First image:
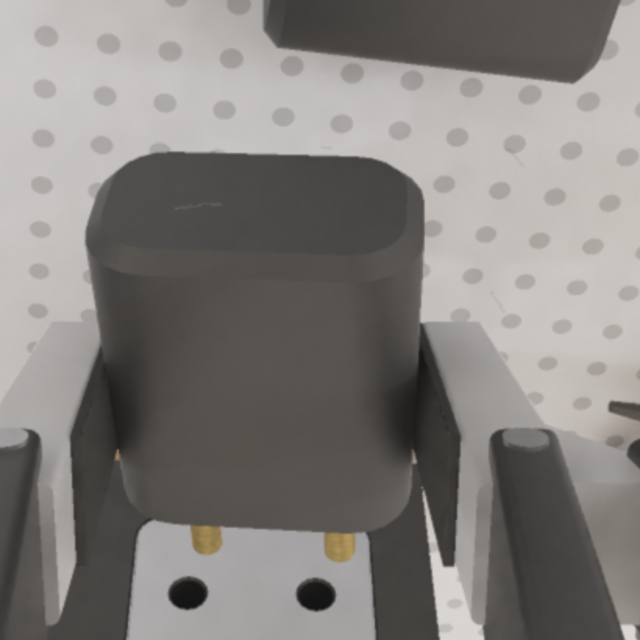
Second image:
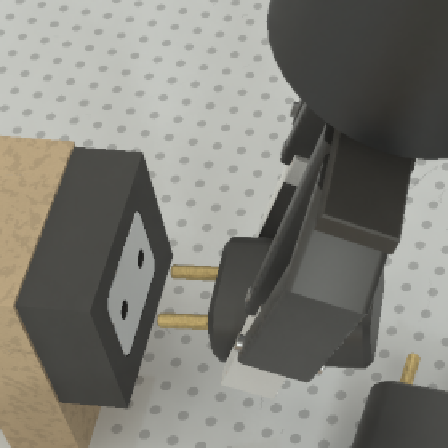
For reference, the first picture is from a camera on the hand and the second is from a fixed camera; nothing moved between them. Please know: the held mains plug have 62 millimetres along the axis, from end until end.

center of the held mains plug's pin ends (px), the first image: (273, 548)
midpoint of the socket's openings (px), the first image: (252, 593)
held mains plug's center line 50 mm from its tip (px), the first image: (259, 284)
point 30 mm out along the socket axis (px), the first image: (253, 458)
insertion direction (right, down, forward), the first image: [-0.01, 0.77, 0.64]
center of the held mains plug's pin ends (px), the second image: (165, 295)
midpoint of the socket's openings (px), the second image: (132, 283)
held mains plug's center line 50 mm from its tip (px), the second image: (335, 303)
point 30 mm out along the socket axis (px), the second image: (232, 292)
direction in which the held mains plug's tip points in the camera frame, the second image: [-1.00, -0.05, 0.03]
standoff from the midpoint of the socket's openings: 11 mm
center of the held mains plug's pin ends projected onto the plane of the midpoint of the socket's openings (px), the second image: (130, 292)
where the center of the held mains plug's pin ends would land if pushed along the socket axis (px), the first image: (272, 592)
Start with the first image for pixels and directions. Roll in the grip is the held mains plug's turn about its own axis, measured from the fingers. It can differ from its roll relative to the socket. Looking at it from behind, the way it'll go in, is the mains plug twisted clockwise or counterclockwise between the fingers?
clockwise
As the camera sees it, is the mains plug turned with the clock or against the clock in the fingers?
with
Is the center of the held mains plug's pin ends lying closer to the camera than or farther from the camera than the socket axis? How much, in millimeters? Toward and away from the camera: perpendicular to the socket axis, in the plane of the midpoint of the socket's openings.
0 mm
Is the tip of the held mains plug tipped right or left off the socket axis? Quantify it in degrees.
right, 3 deg
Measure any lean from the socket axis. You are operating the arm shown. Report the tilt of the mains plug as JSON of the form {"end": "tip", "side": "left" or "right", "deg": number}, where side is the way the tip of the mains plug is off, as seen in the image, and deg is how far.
{"end": "tip", "side": "right", "deg": 3}
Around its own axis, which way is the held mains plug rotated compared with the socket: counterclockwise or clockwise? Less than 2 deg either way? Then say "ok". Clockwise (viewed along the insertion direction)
clockwise
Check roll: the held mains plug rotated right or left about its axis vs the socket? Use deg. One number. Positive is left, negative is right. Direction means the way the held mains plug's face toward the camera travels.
5
